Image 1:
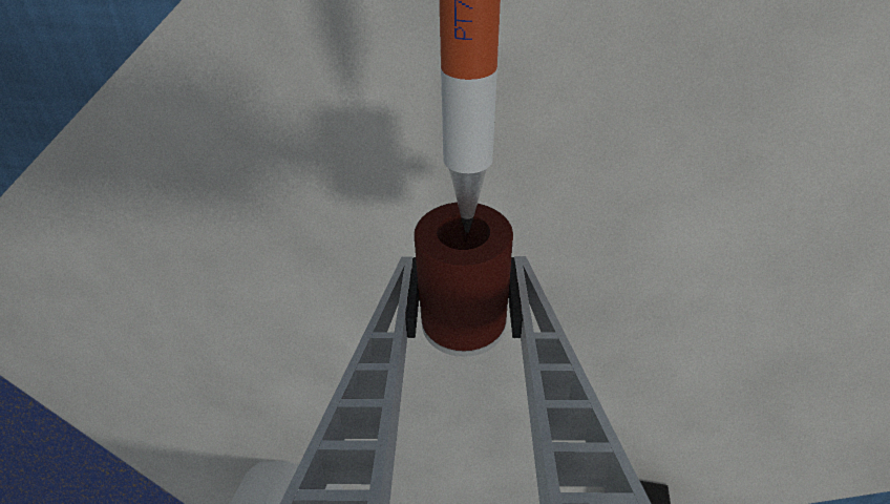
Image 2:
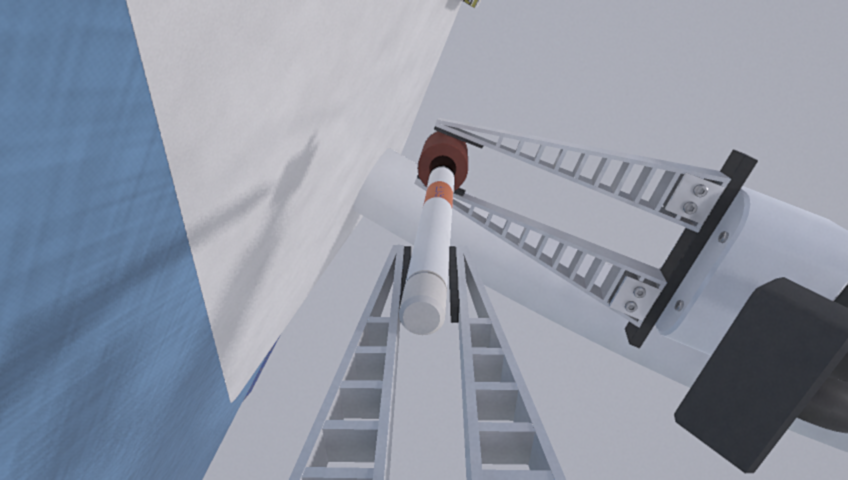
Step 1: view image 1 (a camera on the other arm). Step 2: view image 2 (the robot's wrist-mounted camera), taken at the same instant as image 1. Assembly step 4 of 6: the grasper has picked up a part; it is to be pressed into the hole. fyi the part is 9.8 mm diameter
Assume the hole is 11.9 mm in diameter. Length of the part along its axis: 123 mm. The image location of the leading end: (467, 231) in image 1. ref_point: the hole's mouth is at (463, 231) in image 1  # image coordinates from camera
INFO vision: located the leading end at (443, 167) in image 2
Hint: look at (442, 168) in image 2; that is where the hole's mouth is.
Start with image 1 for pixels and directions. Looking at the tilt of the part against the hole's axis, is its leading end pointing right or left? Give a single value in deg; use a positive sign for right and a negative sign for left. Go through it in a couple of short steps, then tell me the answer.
Leading end at (467, 231)
30 mm back along its center line: (468, 108)
If it were straight, that would be at (467, 108)
The difference has a component of 1.0 px right
At about 5.46 px/mm, that's 1.0 / 5.46 = 0.2 mm
Its rear end leans asin(0.2 / 30) = 0° that way
So: 0

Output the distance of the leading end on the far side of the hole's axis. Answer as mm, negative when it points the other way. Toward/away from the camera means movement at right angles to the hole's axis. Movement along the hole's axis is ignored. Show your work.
Image 1: leading end at (467, 231), hole at (463, 231)
Image 2: leading end at (443, 167), hole at (442, 168)
Let g be the gap along the axis, d the offset away from image 1's camera, and s the offset to the right in image 1
s ≈ 0.8 mm
In image 1 it looks 0.1 mm out along the axis: 0.75 g + 0.66 d = 0.1
In image 2 it looks 0.2 mm across the axis (right is positive): -0.98 d + 0.2 s = 0.2
Solving: g = 0.2 mm, d = 0.0 mm
So: 0.0

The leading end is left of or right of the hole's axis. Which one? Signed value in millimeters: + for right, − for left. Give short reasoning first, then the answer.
Leading end at (467, 231), hole at (463, 231)
Gap along the axis ≈ 0.2 mm
Pushed straight in, it lands at (467, 231)
Its miss has a component of 3.8 px right
Scale that way ≈ 4.51 px/mm
Offset = 3.8 / 4.51 = 0.8 mm
So: 0.8

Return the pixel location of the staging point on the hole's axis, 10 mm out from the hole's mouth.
(463, 195)

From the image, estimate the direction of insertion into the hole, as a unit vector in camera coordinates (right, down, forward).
[0.03, 0.72, 0.69]

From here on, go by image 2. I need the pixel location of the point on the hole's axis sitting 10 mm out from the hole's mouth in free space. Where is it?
(441, 175)

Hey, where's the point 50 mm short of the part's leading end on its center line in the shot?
(438, 204)

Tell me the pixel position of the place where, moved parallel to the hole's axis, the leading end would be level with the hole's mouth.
(443, 167)
